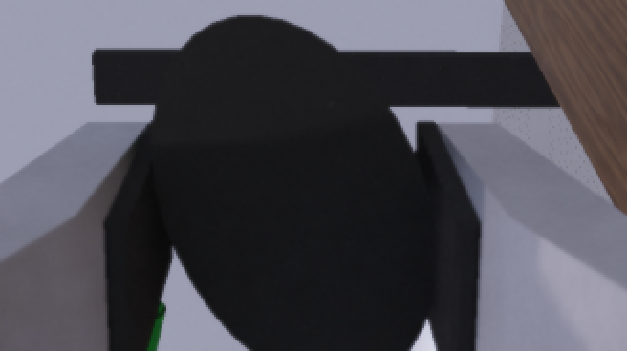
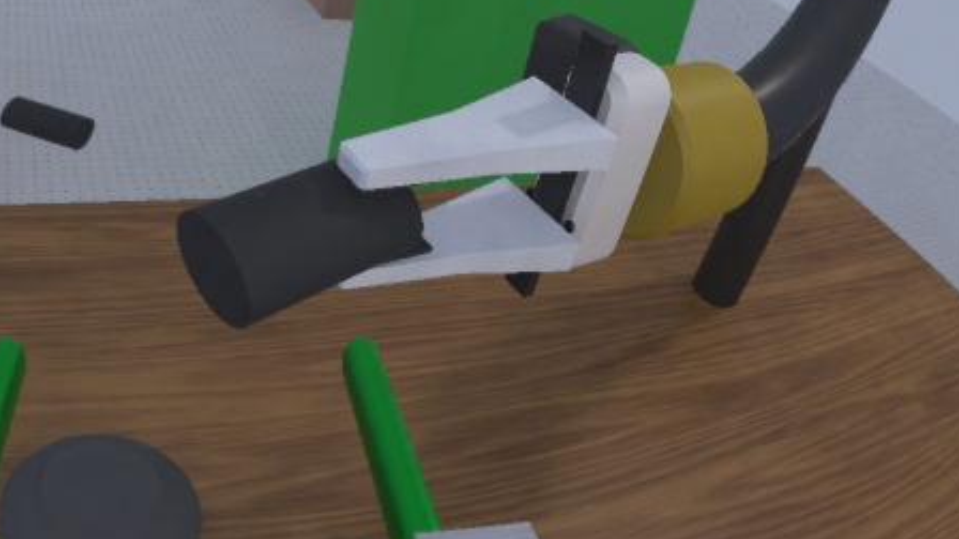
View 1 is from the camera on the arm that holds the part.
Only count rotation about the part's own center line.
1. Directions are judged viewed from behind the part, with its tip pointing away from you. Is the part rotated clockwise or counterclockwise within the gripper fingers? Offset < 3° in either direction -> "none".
counterclockwise
